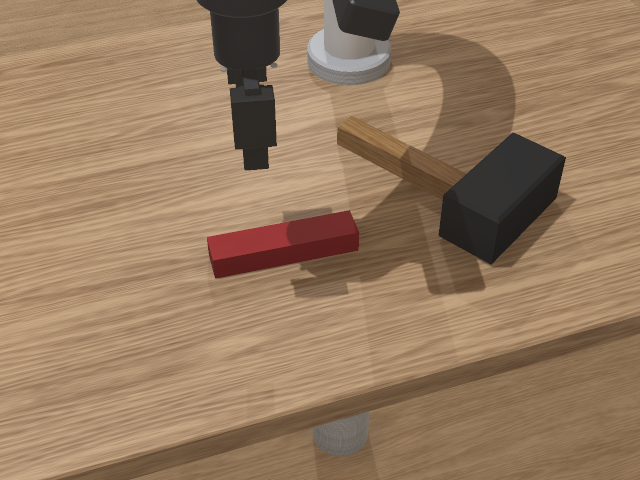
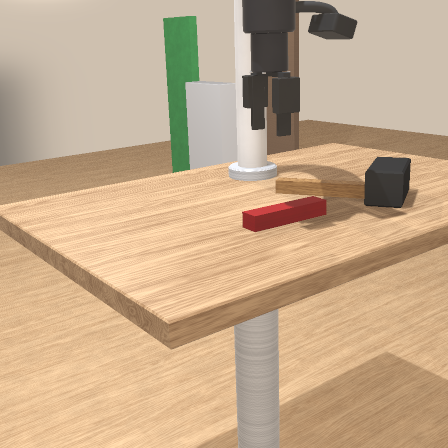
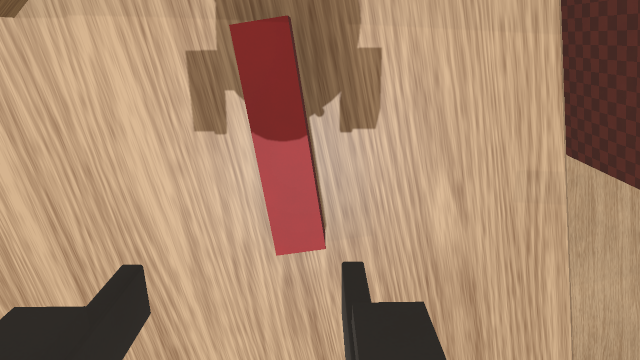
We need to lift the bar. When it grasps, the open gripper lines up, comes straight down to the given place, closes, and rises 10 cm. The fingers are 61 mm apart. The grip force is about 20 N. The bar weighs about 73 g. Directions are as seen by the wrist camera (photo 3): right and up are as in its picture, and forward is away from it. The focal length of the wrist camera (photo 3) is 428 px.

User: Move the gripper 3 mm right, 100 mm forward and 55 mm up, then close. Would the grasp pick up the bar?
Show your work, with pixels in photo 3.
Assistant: Open fingertips: (226, 142) and (337, 141)
Their height above the table: 14 mm
Way in: clear.
The fingers overlap it by 8 mm from their tips.
Width at the pads: 30 mm
Once gripped, the pads press on it about 5° from head-on.
Weight: about 73 g
Center of mass: (283, 141), 1 mm horizontally from the middle of where it's gripped
The pads can hold that.
Answer: Yes.
